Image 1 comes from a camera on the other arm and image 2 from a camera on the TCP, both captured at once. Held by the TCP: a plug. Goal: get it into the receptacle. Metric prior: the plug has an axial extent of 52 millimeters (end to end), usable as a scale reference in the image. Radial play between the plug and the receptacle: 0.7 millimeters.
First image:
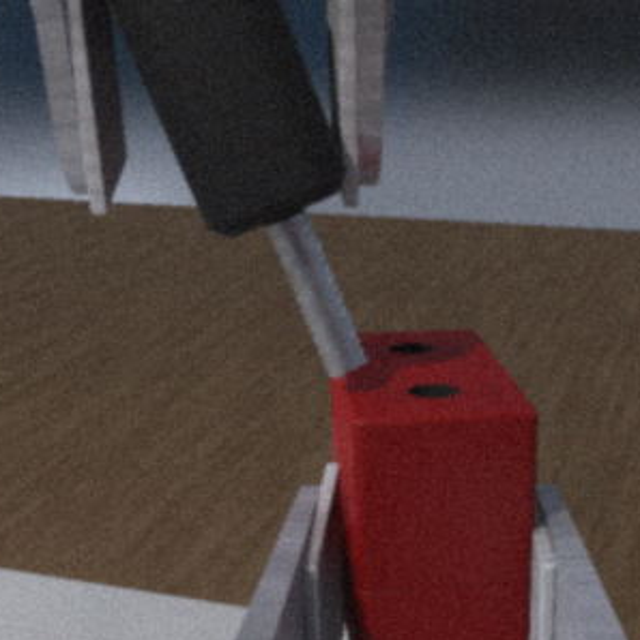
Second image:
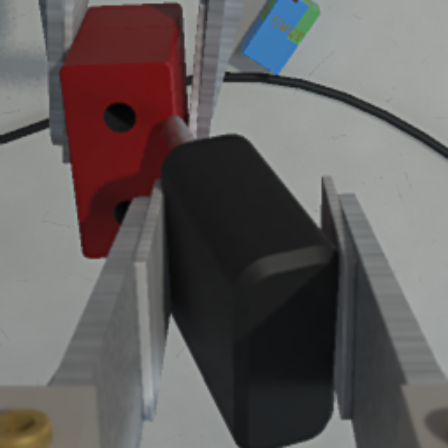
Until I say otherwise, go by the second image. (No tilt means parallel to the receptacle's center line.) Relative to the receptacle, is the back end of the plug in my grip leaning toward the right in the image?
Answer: Yes
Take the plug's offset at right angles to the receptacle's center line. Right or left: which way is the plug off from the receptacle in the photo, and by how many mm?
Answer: Right, 8.6 mm
